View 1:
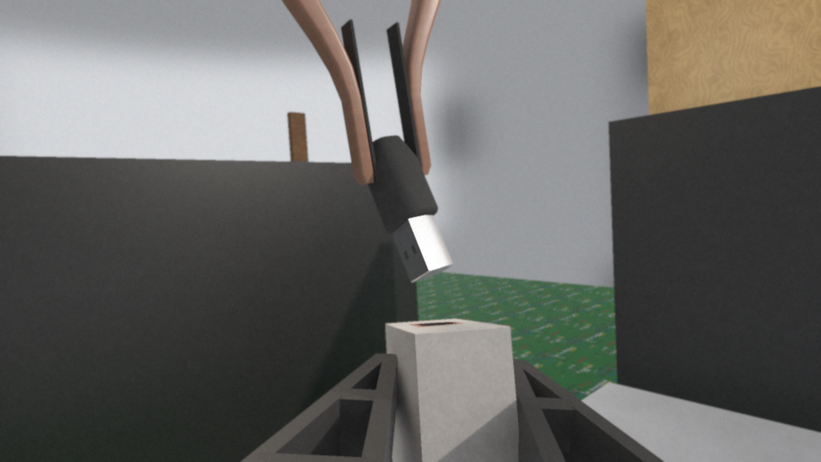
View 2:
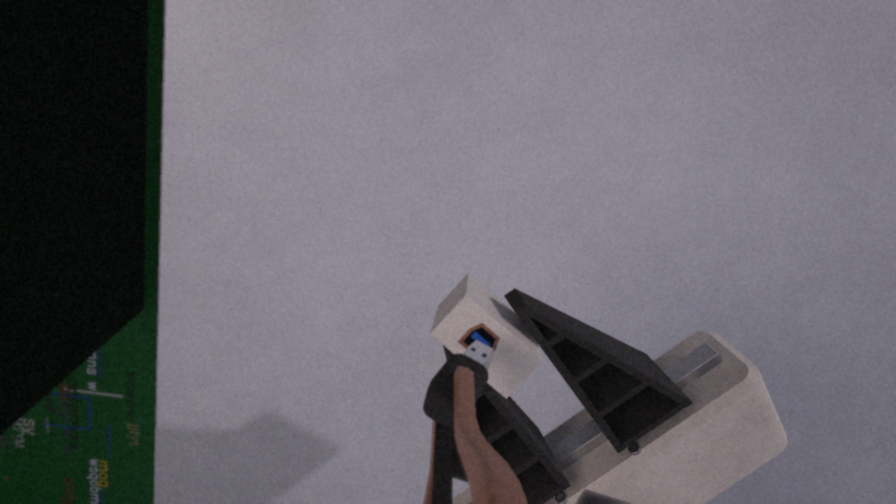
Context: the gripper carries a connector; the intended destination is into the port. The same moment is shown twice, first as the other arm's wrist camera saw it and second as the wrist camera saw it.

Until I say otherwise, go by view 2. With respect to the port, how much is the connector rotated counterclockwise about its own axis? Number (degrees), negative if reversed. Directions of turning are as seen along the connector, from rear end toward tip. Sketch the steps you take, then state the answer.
Across its tip, its midline runs from (468, 347) to (492, 360)
Matched to the port, that would run from (470, 344) to (490, 363)
So it's rolled about 19° counterclockwise
=> 19
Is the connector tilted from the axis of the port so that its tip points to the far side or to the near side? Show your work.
Tip at (480, 353)
30 mm back along its center line: (442, 407)
If it were straight, that would be at (480, 398)
The difference has a component of 12.6 px to the far side
At about 3.86 px/mm, that's 12.6 / 3.86 = 3.3 mm
Its rear end leans asin(3.3 / 30) = 6° that way, so its tip points to the near side
=> near side
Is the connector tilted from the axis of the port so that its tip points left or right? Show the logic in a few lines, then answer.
Tip at (480, 353)
30 mm back along its center line: (442, 407)
If it were straight, that would be at (480, 398)
The difference has a component of 38.1 px left
At about 4.12 px/mm, that's 38.1 / 4.12 = 9.2 mm
Its rear end leans asin(9.2 / 30) = 18° that way, so its tip points right
=> right
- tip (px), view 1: (433, 273)
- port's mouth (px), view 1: (436, 324)
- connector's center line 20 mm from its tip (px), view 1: (399, 189)
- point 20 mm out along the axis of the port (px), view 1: (430, 229)
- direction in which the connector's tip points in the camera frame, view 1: [0.37, 0.91, -0.22]
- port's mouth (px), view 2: (480, 341)
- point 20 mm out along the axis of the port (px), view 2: (480, 365)
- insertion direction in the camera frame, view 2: [0.06, -0.18, 0.98]
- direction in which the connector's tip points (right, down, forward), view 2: [0.37, -0.27, 0.89]
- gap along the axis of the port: 10.6 mm
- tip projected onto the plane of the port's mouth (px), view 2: (480, 341)
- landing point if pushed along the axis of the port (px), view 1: (437, 324)
